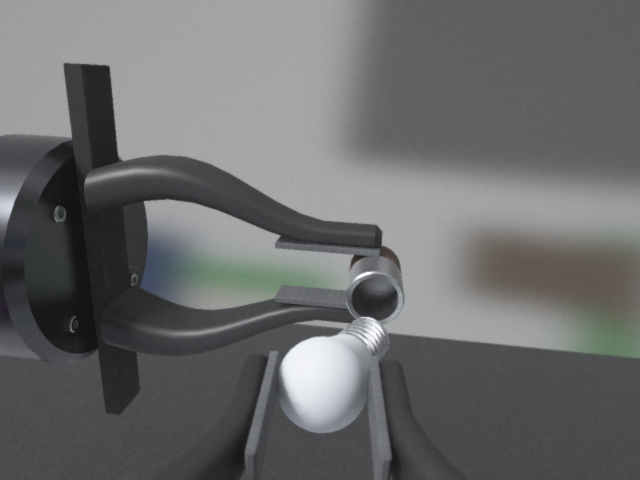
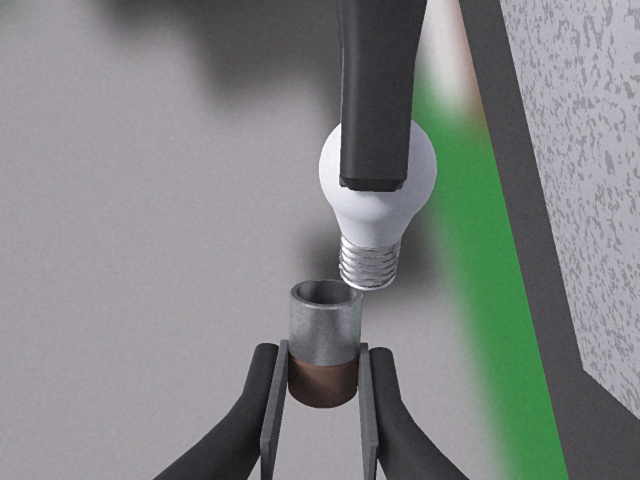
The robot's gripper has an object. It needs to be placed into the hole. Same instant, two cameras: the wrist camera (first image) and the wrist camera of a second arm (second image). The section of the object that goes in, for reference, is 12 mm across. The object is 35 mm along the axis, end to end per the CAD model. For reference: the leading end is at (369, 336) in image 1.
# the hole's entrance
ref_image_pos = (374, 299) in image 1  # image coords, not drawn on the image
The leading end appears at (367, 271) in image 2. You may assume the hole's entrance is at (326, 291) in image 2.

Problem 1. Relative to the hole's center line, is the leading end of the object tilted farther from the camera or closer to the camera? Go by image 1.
Farther
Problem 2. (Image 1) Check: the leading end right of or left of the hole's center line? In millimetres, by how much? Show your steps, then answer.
Leading end at (369, 336), hole at (374, 299)
Gap along the axis ≈ 5.2 mm
Pushed straight in, it lands at (369, 327)
Its miss has a component of 4.7 px left
Scale that way ≈ 3.7 px/mm
Offset = 4.7 / 3.7 = 1.3 mm
So: Left, 1.3 mm
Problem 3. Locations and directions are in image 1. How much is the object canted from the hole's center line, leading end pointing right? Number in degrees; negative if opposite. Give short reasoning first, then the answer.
Leading end at (369, 336)
30 mm back along its center line: (310, 395)
If it were straight, that would be at (367, 409)
The difference has a component of 57.4 px left
At about 4.78 px/mm, that's 57.4 / 4.78 = 12.0 mm
Its back end leans asin(12.0 / 30) = 24° that way, so its leading end points right
So: 24
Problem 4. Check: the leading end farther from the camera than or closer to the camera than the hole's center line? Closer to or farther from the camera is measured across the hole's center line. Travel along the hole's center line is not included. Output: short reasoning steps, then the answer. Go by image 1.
Image 1: leading end at (369, 336), hole at (374, 299)
Image 2: leading end at (367, 271), hole at (326, 291)
Let g be the gap along the axis, d the offset away from image 1's camera, and s the offset to the right in image 1
s ≈ -1.3 mm
In image 1 it looks 9.8 mm out along the axis: 0.42 g + 0.91 d + 0.01 s = 9.8
In image 2 it looks 4.4 mm out along the axis: 0.92 g + 0.02 d + 0.39 s = 4.4
Solving: g = 5.2 mm, d = 8.4 mm
So: Farther
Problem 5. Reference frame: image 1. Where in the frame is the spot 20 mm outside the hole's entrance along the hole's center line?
(374, 336)
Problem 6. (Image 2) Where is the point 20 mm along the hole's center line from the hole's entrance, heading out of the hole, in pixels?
(329, 199)
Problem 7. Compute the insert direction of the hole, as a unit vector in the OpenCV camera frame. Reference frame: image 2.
[-0.04, 0.96, 0.29]
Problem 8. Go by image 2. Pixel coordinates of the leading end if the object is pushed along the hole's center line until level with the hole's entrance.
(366, 295)
